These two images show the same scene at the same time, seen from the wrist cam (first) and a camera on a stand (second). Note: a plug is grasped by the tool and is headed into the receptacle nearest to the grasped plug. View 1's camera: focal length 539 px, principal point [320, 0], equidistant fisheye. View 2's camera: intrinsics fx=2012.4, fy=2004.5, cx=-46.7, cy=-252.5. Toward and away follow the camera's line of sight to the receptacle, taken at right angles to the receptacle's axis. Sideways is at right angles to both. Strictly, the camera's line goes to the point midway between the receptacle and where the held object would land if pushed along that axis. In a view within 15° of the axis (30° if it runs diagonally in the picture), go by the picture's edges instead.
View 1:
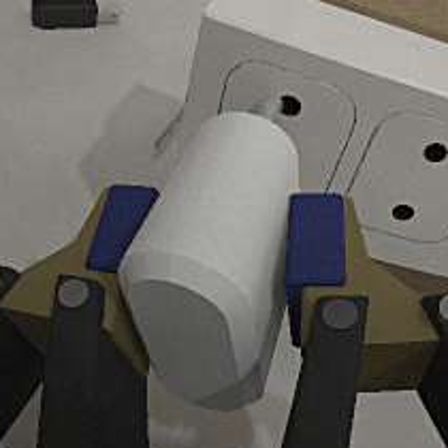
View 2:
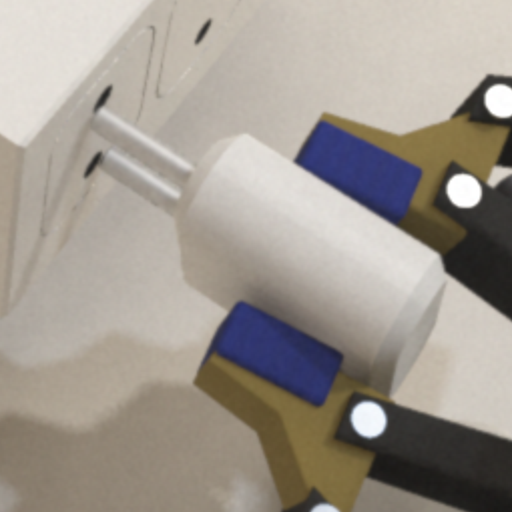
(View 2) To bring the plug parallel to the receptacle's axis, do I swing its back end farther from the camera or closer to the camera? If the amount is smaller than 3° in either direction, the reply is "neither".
neither

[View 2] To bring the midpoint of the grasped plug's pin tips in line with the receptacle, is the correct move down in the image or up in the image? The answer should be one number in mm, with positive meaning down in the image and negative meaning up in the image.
-0.3

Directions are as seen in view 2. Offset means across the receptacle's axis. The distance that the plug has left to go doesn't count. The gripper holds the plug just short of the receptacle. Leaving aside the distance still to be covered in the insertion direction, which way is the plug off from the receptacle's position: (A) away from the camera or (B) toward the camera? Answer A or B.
B

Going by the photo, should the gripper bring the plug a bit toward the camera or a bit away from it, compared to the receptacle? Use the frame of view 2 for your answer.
A bit away from the camera, 1.0 mm.

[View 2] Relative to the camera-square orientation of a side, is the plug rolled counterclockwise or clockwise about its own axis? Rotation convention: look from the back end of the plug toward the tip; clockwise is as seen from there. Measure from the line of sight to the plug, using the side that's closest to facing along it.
clockwise

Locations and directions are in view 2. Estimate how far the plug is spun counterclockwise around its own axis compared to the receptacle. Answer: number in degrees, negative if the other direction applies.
16
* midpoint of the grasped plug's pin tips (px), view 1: [274, 138]
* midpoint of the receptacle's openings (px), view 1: [278, 139]
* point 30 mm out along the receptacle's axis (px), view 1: [241, 236]
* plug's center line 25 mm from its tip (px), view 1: [244, 217]
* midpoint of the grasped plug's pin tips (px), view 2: [100, 136]
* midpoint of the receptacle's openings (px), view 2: [97, 132]
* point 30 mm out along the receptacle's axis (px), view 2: [262, 239]
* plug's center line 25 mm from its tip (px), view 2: [237, 225]
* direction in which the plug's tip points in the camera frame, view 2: [-0.80, -0.46, 0.39]
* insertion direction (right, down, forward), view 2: [-0.80, -0.46, 0.39]
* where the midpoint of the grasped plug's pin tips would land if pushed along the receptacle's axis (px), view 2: [95, 133]
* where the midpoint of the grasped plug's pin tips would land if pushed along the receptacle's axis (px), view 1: [275, 136]
